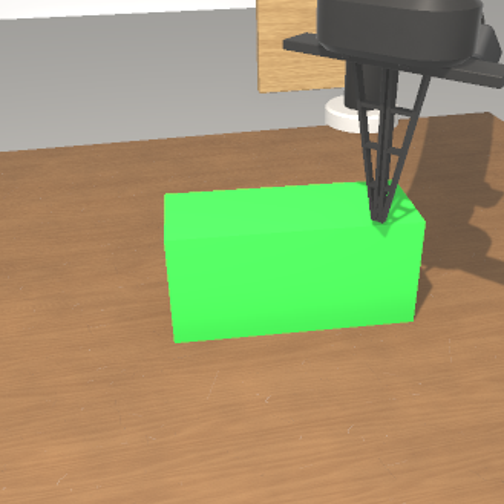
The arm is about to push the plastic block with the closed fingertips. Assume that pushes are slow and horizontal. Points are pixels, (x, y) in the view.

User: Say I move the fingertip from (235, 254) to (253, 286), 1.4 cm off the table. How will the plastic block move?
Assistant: It slides, and turns counterclockwise by about 20° (seen from above).
